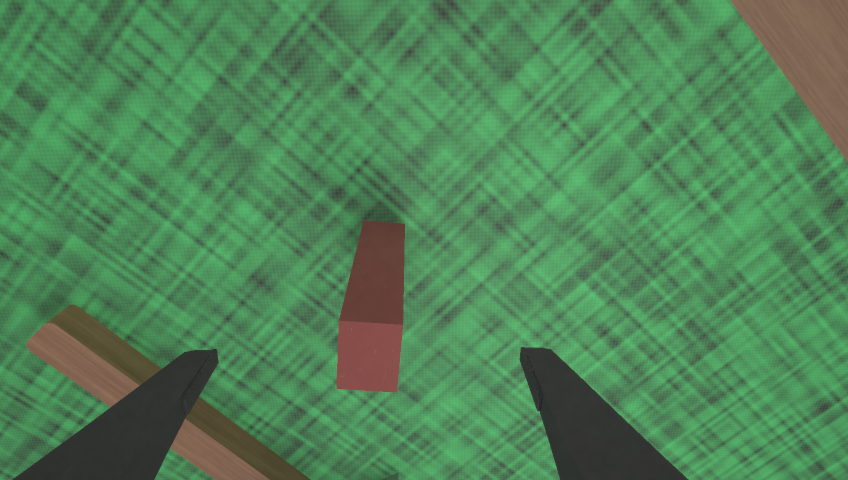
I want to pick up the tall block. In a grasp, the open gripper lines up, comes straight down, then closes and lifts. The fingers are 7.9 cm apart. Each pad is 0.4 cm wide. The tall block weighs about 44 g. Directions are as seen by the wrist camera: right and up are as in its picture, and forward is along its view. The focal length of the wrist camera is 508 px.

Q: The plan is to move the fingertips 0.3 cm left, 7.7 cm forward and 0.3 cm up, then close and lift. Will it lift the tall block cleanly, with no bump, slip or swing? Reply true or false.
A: true

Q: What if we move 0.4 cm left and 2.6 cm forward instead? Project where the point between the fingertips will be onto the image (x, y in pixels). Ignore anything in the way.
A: [366, 335]

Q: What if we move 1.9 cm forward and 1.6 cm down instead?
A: [377, 394]
